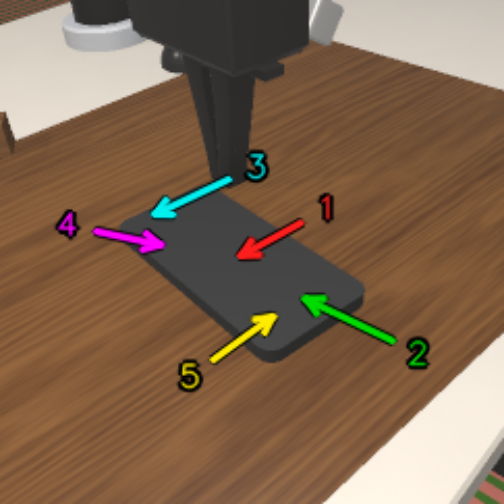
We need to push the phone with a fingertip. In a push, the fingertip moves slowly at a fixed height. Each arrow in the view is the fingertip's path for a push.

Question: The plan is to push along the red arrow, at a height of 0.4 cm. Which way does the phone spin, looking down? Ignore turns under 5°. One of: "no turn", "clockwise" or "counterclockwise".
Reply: no turn
